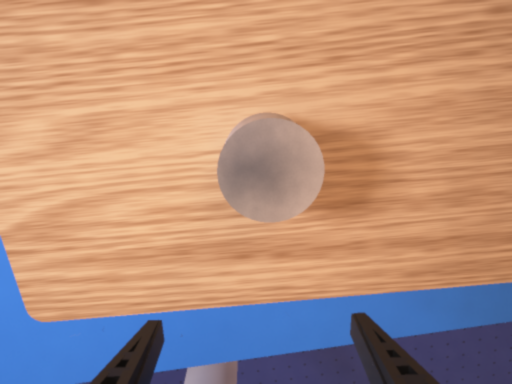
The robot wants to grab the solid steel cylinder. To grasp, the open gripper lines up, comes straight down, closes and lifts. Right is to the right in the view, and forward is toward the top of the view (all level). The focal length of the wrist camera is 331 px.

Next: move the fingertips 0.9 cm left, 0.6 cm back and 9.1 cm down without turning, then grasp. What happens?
The fingers miss it, and close on air.

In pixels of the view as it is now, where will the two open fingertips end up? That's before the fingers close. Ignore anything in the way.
(186, 237) and (293, 234)

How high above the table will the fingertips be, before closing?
4.3 cm

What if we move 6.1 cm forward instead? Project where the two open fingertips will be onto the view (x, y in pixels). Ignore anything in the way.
(146, 162) and (367, 155)

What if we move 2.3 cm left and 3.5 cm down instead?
(132, 277) and (279, 272)

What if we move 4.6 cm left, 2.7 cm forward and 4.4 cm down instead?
(80, 214) and (227, 209)

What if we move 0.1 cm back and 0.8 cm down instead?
(169, 318) and (343, 312)

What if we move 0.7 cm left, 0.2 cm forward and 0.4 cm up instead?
(138, 332) and (332, 325)

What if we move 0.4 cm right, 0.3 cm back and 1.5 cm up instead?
(164, 371) and (375, 363)

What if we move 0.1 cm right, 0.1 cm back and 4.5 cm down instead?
(188, 268) and (325, 263)
